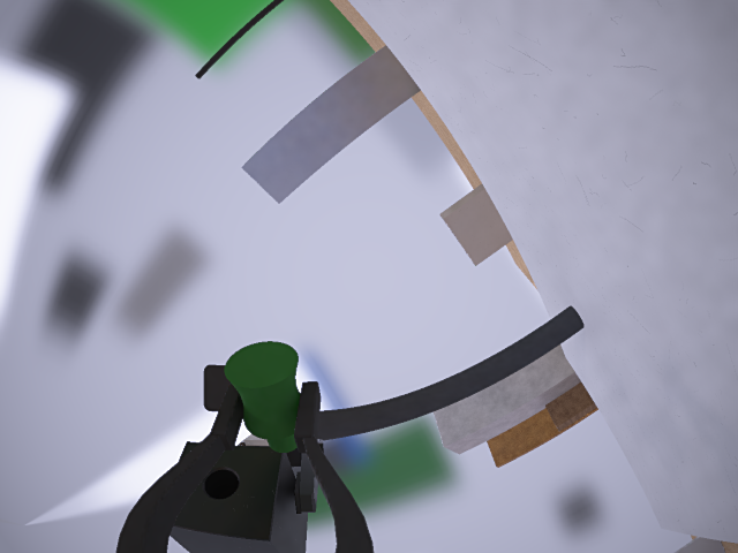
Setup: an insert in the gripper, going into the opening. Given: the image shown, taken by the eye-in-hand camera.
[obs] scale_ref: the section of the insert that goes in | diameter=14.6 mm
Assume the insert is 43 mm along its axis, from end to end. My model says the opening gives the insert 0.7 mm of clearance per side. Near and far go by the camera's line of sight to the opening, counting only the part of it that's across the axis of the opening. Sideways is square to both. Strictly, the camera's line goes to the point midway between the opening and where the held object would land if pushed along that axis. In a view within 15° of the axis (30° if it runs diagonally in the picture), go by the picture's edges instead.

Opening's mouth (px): (220, 482)
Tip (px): (284, 440)
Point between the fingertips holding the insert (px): (274, 390)
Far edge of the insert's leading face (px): (278, 430)
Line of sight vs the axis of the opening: 39°
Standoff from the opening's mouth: 9.2 mm
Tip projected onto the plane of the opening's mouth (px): (289, 452)
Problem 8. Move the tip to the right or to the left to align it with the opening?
Left
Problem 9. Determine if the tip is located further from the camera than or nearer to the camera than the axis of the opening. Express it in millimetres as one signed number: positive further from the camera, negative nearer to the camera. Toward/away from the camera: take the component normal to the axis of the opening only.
0.8
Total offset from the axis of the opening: 34.2 mm
